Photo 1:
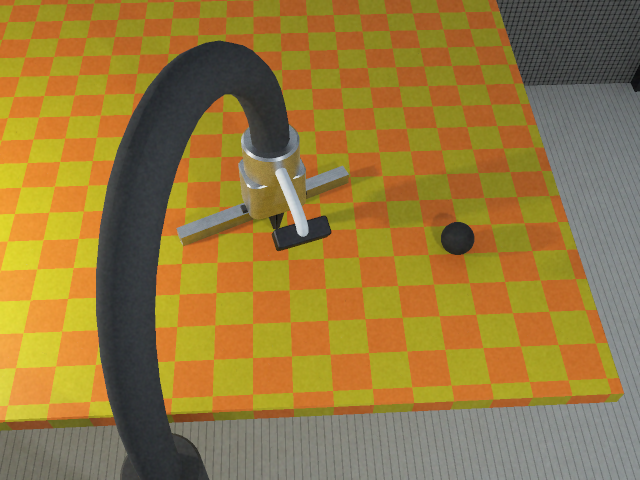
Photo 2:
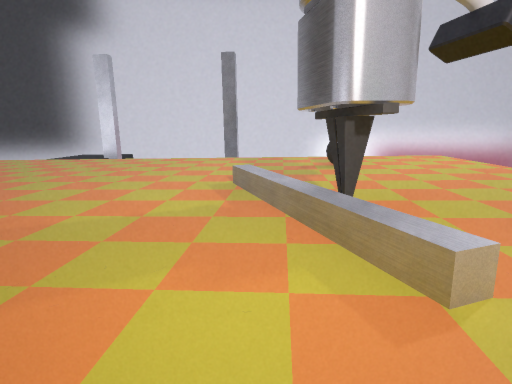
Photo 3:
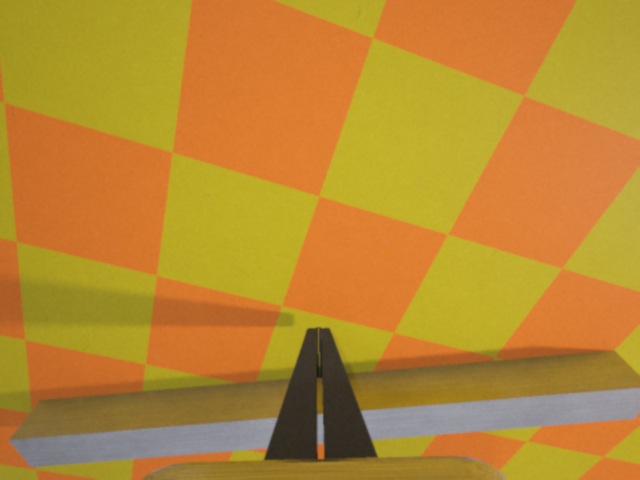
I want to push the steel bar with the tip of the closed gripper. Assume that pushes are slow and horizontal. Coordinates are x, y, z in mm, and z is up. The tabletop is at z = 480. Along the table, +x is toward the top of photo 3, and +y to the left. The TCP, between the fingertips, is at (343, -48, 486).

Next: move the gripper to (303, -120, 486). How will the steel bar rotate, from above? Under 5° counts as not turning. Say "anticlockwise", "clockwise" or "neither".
clockwise

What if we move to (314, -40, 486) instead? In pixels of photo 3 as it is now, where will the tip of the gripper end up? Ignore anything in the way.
(298, 384)

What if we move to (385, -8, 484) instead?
(198, 235)

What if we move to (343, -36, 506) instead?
(283, 374)
